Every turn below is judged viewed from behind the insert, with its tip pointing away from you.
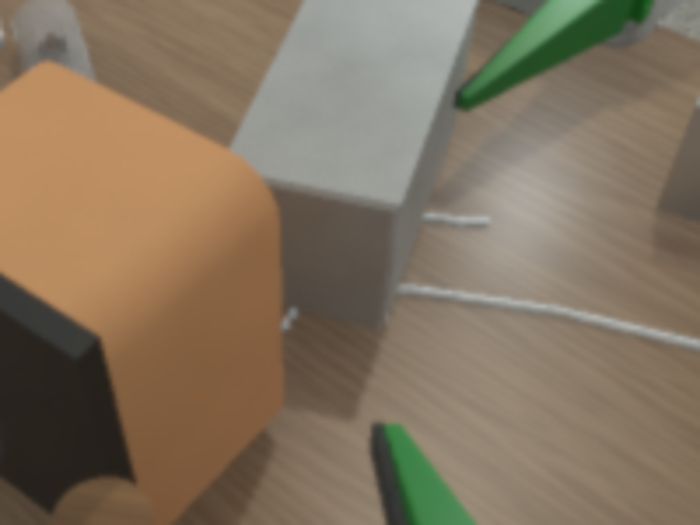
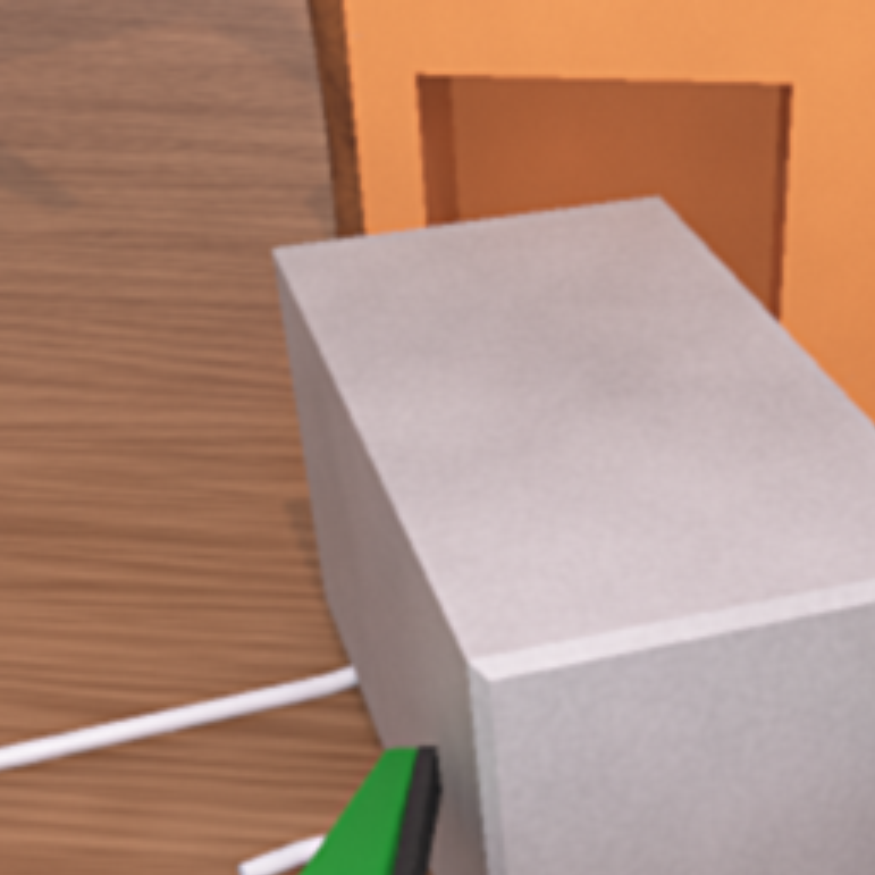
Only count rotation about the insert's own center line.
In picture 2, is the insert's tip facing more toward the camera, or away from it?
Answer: away
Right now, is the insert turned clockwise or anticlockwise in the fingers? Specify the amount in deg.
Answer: 0°
